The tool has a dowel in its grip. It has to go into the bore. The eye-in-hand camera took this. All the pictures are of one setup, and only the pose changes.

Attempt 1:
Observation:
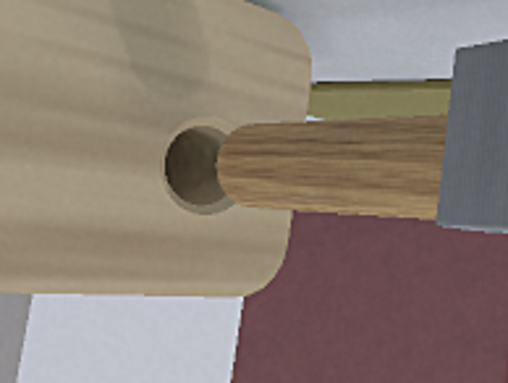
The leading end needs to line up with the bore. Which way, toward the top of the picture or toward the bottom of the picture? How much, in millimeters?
0 mm
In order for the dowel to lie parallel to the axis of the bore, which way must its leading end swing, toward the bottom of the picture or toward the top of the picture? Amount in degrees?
0°
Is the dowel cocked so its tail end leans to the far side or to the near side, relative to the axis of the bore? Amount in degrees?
0°
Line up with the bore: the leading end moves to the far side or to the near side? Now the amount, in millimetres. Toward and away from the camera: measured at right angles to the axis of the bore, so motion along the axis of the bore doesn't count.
0 mm
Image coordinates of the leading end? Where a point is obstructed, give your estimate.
(251, 165)

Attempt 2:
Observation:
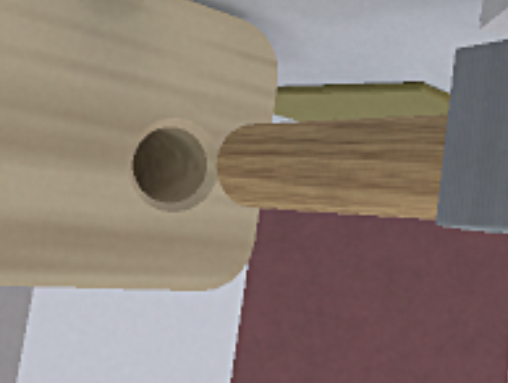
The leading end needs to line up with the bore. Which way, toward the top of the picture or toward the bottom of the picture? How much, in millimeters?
0 mm
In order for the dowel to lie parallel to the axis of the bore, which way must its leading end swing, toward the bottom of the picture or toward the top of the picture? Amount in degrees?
0°
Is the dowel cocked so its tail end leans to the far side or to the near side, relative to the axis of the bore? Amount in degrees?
0°
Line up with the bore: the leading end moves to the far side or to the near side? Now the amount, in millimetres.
0 mm
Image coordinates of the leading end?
(251, 165)

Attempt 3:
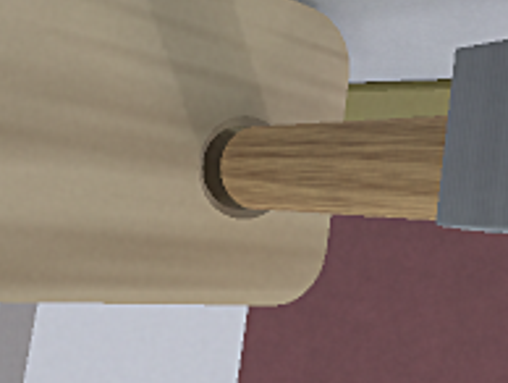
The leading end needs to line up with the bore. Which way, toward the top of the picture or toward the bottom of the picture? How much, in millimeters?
0 mm
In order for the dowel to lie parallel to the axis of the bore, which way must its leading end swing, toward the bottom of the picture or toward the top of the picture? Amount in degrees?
0°
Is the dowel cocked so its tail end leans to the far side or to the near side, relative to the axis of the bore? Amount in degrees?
0°
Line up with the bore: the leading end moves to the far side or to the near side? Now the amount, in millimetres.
0 mm
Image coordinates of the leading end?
(255, 167)

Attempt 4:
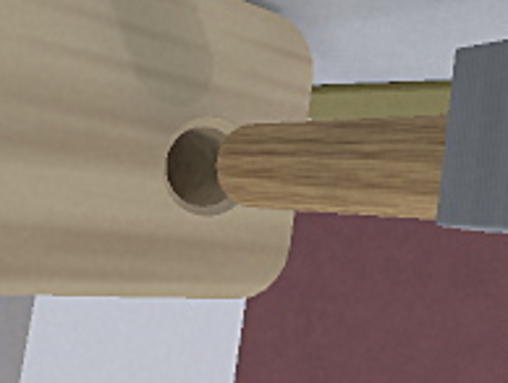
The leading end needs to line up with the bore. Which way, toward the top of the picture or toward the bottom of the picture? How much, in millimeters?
0 mm
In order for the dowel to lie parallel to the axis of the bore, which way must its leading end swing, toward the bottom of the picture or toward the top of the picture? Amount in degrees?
0°
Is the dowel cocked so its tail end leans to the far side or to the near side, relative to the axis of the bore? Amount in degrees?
0°
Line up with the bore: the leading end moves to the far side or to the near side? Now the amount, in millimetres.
0 mm
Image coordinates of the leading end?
(251, 165)

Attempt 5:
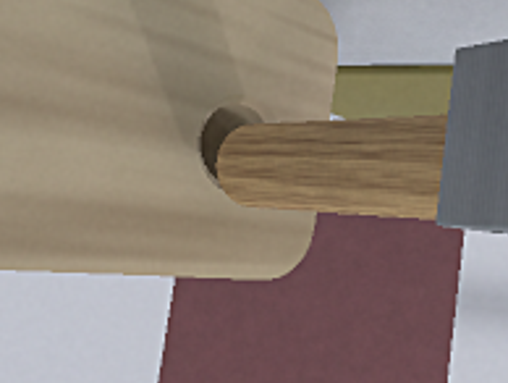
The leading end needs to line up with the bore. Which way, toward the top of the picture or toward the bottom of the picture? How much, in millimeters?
3 mm up
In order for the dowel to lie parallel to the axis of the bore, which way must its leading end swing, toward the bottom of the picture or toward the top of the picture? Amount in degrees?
1° up
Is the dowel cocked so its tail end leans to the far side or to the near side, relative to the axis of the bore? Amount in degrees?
5° to the near side
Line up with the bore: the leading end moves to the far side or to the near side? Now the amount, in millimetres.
2 mm to the far side
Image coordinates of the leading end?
(251, 165)

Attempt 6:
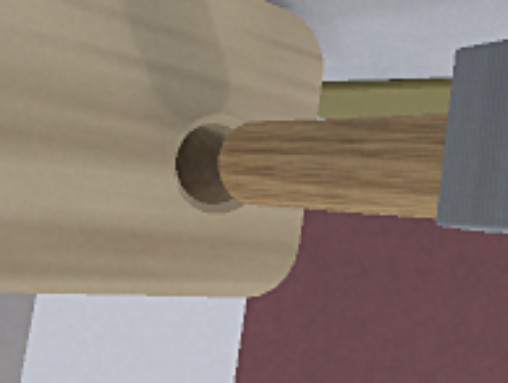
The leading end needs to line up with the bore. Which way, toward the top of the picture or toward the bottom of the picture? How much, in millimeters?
0 mm
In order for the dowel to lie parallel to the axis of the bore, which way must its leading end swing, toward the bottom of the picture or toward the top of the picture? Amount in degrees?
0°
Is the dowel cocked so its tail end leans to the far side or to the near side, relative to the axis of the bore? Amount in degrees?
0°
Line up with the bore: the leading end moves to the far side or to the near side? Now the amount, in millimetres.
0 mm
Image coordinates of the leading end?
(253, 163)
